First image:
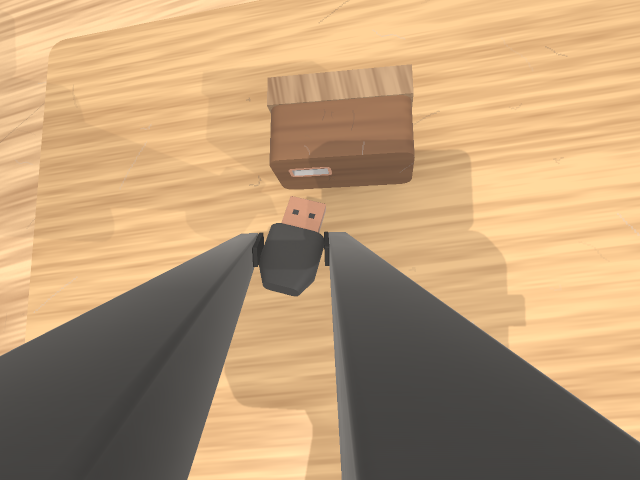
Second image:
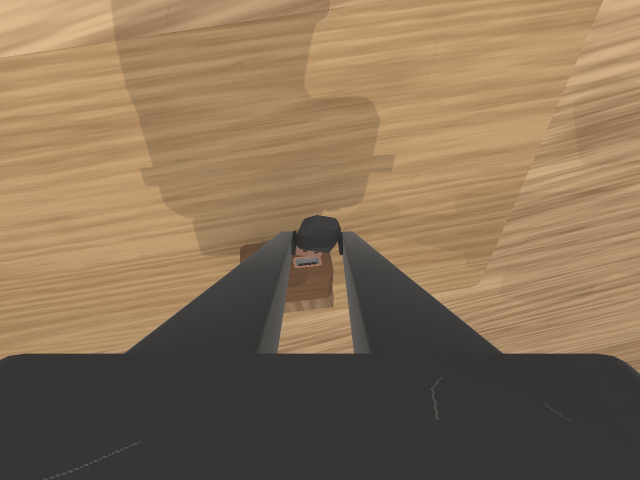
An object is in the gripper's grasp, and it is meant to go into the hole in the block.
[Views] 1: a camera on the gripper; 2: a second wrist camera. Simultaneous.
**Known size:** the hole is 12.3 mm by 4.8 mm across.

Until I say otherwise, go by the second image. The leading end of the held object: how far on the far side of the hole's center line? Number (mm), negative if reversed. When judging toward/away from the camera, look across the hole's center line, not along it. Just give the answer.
-3.8
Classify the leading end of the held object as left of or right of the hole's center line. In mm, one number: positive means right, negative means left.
0.4
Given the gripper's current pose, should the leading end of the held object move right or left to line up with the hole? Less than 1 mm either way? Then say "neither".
neither
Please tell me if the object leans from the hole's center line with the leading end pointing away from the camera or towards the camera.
away
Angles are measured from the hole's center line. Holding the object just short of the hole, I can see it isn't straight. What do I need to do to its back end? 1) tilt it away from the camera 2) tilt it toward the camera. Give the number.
1
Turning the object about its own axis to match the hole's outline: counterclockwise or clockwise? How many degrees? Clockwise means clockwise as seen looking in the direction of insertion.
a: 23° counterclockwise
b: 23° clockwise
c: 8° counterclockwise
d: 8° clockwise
c
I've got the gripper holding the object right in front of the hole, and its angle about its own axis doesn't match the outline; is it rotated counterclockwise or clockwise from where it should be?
It's rotated 8° clockwise from where it should be.
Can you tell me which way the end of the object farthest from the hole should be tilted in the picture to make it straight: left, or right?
Left
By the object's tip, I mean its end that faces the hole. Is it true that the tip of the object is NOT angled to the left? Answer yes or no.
no
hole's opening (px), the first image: [310, 172]
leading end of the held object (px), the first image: [308, 203]
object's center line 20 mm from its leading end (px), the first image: [291, 256]
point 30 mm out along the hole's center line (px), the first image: [310, 257]
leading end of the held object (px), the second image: [307, 252]
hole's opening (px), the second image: [307, 261]
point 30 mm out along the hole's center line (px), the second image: [306, 222]
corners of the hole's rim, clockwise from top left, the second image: [295, 259], [318, 256], [319, 263], [296, 266]
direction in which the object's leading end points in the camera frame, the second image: [-0.26, 0.43, 0.86]
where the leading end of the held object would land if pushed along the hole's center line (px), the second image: [308, 267]
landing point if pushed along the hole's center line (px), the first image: [308, 167]
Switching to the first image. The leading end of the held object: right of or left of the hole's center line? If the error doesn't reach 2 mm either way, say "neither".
neither
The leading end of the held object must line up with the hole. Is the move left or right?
right
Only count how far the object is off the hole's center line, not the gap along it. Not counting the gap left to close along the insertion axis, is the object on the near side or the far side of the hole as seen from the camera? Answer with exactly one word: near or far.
near
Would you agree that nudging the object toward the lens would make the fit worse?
Yes
